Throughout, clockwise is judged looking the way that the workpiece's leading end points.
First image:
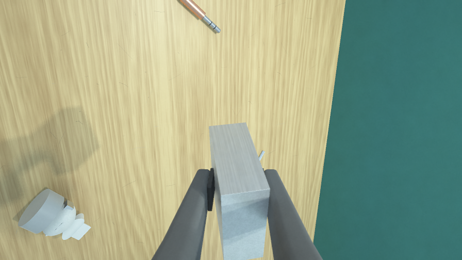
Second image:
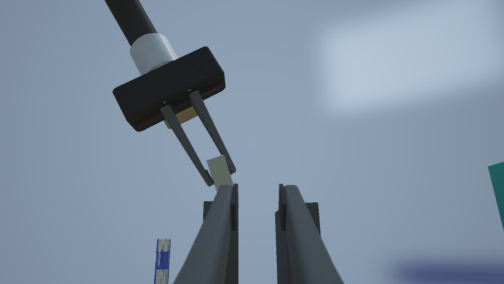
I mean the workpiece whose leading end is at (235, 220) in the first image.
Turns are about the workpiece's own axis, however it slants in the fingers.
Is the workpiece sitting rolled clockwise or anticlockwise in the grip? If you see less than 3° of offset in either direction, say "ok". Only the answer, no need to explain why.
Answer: Anticlockwise

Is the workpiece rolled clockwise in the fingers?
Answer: No
